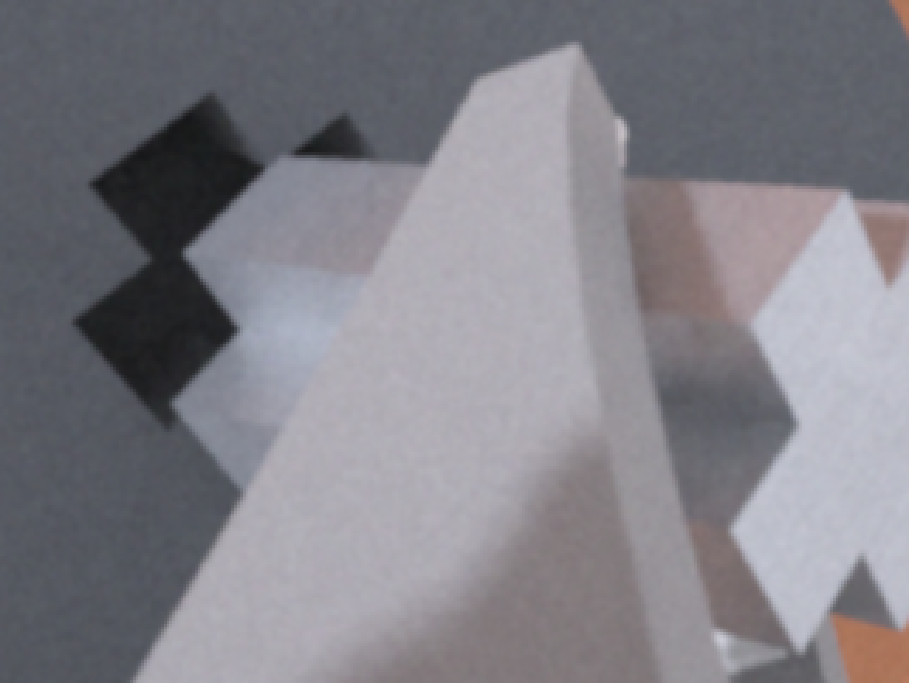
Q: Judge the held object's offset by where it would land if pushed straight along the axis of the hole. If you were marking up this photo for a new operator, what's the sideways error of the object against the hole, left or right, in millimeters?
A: Right, 2 mm
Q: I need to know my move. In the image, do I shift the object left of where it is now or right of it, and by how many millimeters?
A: Left of it, 2 mm
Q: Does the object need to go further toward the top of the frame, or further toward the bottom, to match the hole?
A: Further toward the top
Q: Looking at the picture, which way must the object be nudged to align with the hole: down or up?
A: Up
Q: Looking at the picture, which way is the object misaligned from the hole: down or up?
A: Down
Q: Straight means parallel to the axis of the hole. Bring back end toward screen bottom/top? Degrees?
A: Toward screen bottom, 2°
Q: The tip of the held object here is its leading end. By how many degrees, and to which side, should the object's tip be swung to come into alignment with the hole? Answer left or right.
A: 21 degrees, right
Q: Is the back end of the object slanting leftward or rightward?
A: It slants rightward.
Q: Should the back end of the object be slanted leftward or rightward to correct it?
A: It should be slanted leftward.
